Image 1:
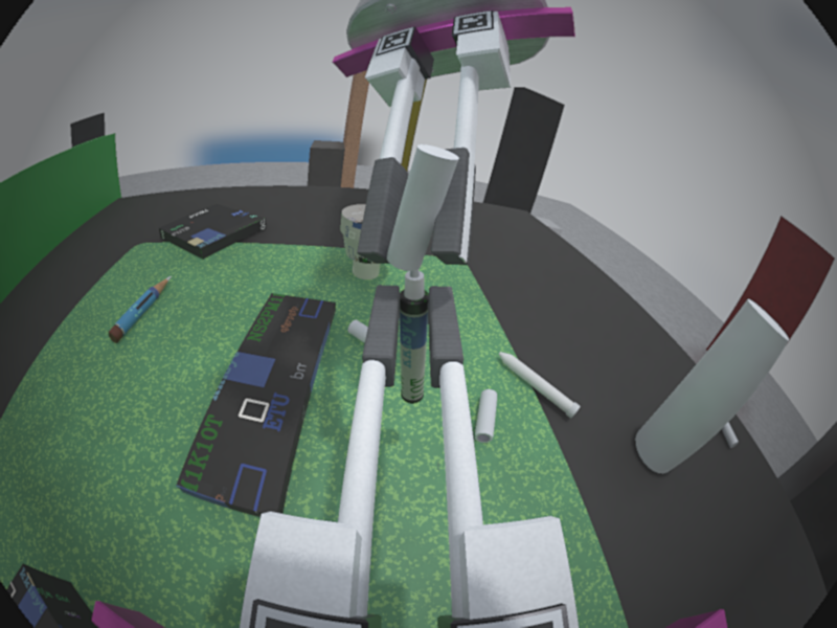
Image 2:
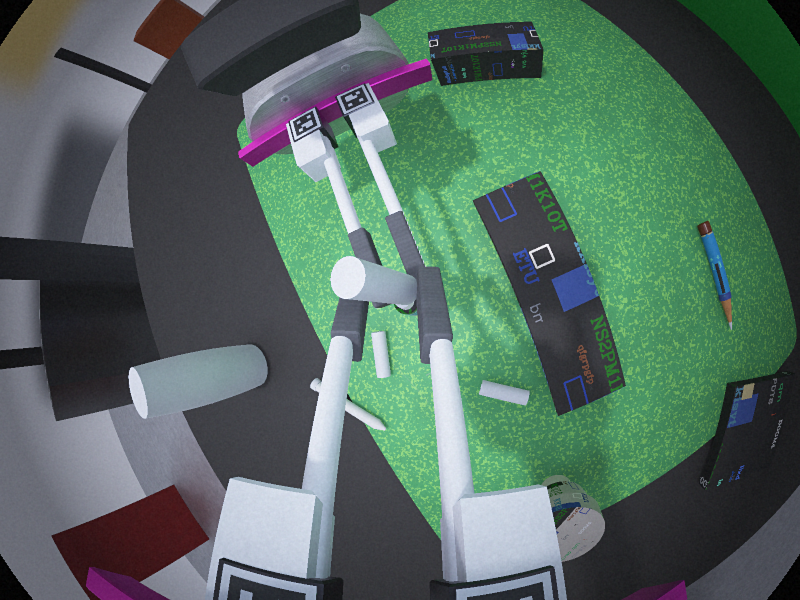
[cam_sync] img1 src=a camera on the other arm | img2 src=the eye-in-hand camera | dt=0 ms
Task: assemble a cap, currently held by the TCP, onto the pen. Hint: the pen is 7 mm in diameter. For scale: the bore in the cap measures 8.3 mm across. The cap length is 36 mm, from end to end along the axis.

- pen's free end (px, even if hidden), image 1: (414, 261)
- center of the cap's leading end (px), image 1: (404, 260)
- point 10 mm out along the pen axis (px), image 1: (415, 234)
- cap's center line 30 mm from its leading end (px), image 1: (431, 173)
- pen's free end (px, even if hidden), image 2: (399, 298)
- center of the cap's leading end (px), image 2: (405, 289)
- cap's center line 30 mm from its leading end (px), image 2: (360, 280)
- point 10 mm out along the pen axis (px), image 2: (394, 296)
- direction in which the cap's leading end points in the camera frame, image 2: [0.44, 0.06, 0.90]
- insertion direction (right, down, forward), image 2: [0.19, 0.08, 0.98]
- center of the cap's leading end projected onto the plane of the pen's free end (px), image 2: (406, 290)
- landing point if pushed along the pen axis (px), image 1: (404, 264)
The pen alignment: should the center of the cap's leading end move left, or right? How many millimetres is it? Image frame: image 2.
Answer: left, 2.5 mm
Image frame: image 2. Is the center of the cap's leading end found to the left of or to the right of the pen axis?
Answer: right
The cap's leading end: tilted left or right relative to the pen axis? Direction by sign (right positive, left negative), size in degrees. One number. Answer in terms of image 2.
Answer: 15
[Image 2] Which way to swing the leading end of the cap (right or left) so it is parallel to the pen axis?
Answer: left
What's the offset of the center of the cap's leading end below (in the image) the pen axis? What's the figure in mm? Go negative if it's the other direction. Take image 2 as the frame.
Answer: -3.2
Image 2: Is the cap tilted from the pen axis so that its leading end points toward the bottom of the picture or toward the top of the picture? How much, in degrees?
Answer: up, 1°
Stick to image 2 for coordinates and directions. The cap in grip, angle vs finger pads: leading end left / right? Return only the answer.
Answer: right
